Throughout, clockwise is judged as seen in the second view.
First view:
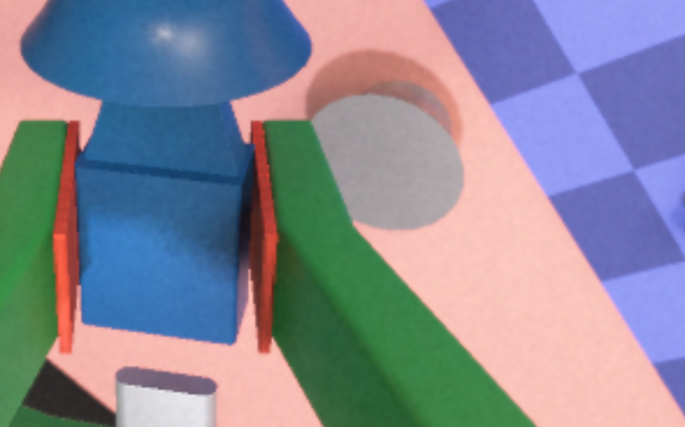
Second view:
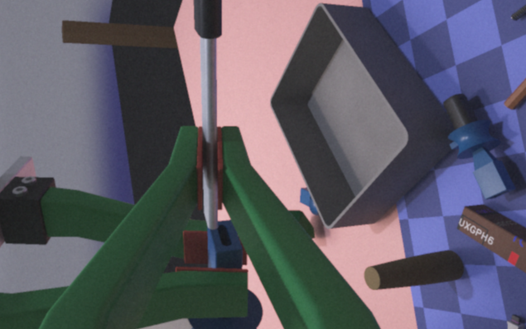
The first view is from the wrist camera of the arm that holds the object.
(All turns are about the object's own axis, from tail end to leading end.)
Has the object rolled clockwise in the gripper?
no
